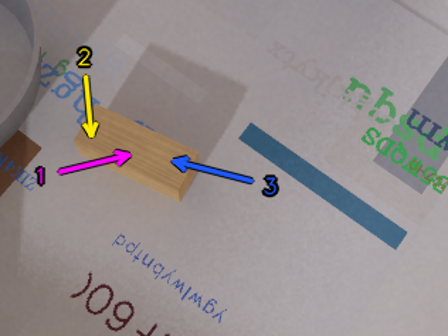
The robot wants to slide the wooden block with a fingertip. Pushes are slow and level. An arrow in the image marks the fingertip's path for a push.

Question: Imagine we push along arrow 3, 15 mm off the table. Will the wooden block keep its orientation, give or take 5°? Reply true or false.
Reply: true

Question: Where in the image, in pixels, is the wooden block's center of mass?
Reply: (137, 153)

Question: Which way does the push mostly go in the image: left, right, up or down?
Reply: left
